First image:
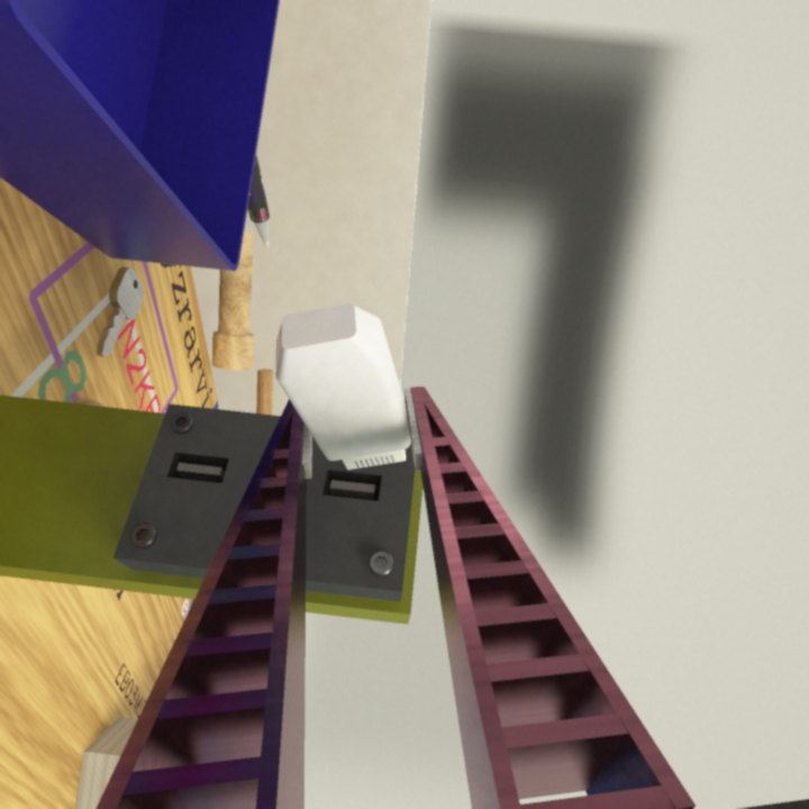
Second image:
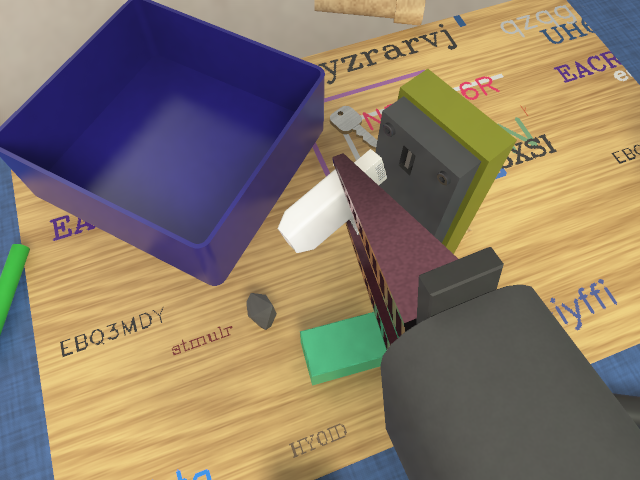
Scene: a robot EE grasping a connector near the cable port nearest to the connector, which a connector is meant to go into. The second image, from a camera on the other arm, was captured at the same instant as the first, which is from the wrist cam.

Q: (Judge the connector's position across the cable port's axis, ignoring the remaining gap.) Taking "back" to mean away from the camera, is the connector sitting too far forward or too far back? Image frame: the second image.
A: too far forward

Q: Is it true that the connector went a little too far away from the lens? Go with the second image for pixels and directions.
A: No

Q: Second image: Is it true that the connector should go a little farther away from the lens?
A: Yes

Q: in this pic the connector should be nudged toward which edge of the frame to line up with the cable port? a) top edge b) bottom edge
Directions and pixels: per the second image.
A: b

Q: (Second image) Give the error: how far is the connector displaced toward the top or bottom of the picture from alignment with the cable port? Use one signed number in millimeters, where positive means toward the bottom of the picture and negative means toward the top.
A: -5.5 mm

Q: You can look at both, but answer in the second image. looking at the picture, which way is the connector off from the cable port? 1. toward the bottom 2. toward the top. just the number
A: 2

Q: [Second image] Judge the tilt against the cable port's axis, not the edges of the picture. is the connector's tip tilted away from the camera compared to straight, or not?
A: no

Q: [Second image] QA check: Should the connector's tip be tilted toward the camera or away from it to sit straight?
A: The tip should be tilted 10° away from the camera.

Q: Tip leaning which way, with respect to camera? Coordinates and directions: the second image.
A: Toward the camera.

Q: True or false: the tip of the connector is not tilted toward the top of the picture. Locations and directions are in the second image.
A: False
